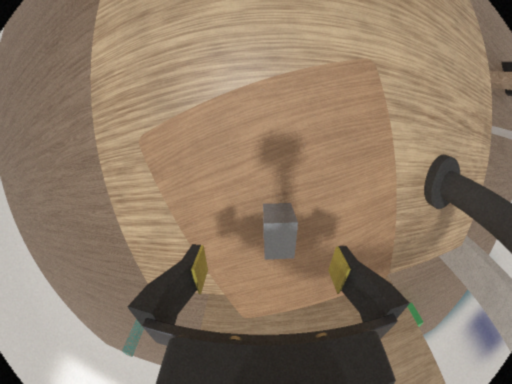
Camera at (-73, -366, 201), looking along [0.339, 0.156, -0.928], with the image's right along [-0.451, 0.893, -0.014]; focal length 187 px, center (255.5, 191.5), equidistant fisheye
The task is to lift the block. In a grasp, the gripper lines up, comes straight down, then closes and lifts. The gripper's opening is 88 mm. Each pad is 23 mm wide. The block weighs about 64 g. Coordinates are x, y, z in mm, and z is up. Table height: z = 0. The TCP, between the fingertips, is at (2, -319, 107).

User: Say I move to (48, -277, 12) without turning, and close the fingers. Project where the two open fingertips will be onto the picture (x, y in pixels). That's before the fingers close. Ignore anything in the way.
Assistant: (242, 244) and (311, 244)

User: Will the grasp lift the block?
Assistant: Yes

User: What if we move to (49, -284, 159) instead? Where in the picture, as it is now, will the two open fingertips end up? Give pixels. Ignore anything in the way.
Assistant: (219, 359) and (339, 353)

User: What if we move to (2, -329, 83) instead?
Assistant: (201, 233) and (313, 235)

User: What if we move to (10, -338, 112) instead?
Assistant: (175, 258) and (304, 264)

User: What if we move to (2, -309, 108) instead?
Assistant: (218, 264) and (341, 262)
